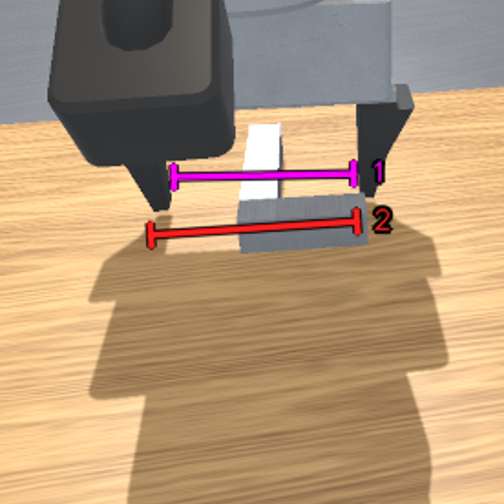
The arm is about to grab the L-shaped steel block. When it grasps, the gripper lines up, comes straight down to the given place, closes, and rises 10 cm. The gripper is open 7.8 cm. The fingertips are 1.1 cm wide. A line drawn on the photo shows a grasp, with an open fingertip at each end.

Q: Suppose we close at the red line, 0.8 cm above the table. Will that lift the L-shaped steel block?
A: No.
